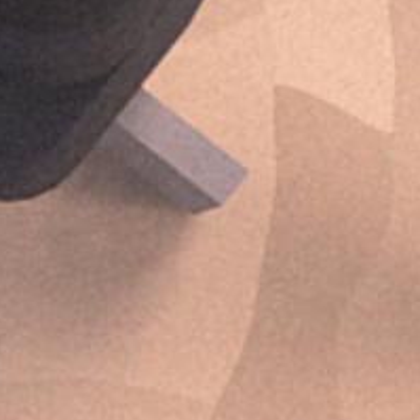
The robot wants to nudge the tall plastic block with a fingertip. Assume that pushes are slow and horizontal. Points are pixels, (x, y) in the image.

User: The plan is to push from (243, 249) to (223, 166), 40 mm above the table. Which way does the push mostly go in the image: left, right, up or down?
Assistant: up

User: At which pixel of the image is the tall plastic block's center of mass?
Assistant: (162, 152)

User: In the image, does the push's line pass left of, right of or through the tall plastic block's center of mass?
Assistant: Right of it

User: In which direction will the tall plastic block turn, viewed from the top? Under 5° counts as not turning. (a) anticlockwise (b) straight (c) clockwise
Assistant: a
